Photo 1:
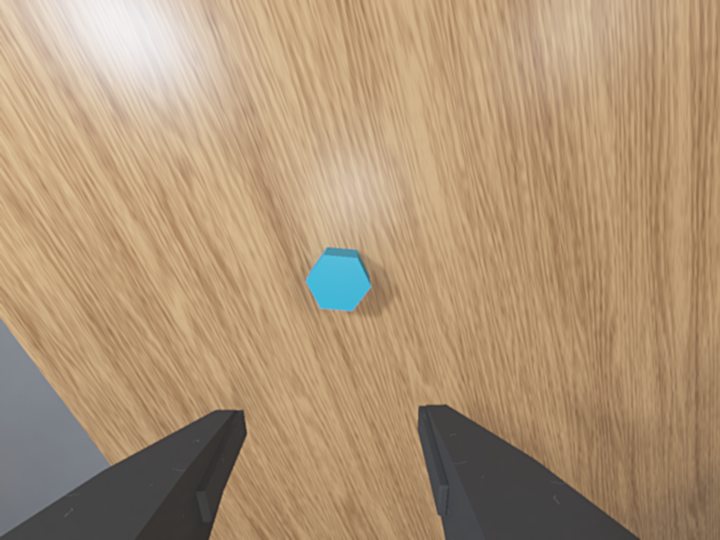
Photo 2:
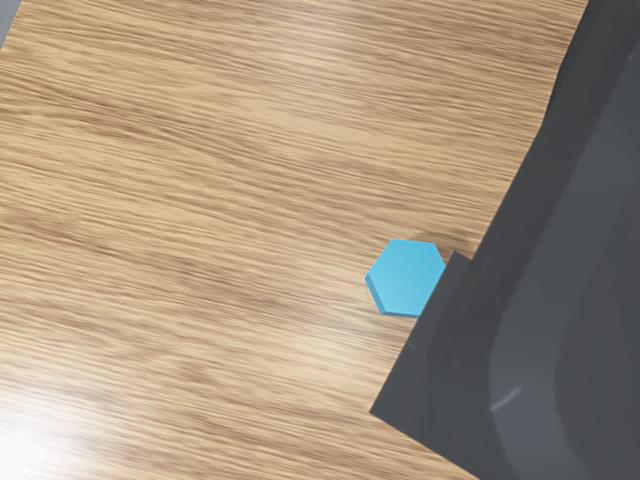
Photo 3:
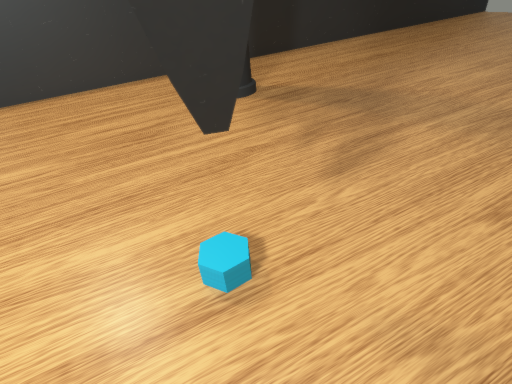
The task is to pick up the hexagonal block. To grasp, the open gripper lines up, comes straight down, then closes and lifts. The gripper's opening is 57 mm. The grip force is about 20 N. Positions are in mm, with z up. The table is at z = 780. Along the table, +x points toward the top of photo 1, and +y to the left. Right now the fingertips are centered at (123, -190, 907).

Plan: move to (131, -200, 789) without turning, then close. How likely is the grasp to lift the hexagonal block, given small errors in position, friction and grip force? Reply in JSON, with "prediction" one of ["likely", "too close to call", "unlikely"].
{"prediction": "unlikely"}

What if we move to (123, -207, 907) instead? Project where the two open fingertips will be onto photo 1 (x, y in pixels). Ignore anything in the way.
(297, 420) and (468, 416)

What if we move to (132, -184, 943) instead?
(158, 513) and (421, 506)

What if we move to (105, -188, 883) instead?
(266, 412) and (401, 409)

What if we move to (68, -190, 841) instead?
(294, 411) and (391, 408)

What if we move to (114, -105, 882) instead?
(64, 394) and (201, 390)

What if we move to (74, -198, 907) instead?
(281, 525) and (430, 521)

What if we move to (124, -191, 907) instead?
(248, 420) and (420, 416)
